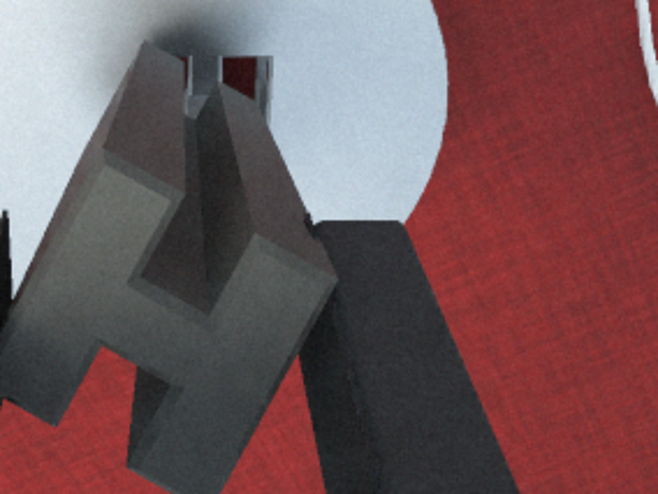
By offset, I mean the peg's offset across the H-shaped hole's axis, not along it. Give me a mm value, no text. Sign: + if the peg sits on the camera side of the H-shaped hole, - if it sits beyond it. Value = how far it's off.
2.9

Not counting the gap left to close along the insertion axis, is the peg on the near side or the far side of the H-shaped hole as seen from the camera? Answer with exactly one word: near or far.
near

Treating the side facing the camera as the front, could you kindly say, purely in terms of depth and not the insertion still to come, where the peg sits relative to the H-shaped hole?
In front of it

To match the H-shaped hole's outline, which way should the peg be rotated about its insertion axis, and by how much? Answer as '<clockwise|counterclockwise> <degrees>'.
counterclockwise 28.1

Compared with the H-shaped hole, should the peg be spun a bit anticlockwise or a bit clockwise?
anticlockwise

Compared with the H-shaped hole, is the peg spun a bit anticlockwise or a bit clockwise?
clockwise

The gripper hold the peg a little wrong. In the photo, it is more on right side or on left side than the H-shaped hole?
Left side

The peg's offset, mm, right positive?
-8.9 mm

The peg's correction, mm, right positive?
8.9 mm

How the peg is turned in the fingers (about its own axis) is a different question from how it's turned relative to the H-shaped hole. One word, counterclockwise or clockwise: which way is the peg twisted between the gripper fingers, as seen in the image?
clockwise

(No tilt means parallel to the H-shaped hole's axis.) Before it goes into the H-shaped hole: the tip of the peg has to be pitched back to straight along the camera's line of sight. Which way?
Toward the lens

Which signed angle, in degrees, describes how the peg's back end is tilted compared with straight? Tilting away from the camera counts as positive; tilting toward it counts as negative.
-18.4°
